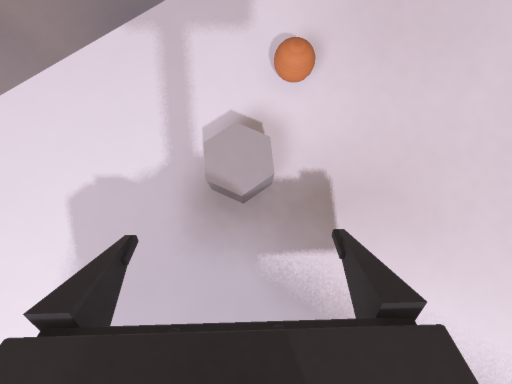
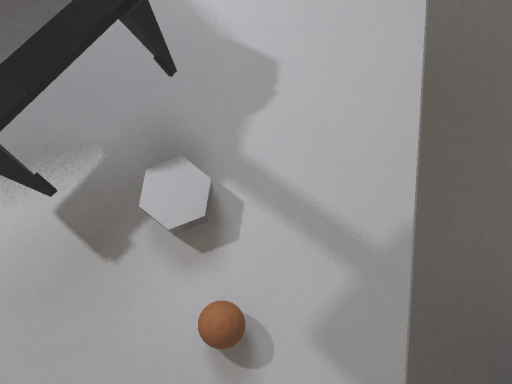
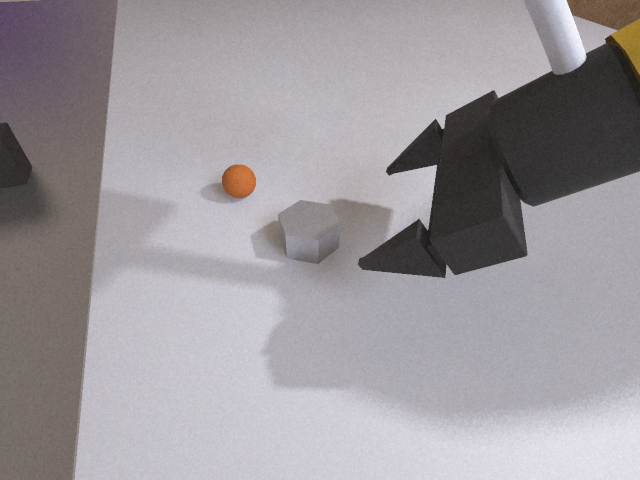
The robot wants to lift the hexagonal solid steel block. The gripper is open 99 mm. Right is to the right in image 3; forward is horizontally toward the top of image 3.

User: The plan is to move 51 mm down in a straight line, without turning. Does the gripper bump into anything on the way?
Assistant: Yes
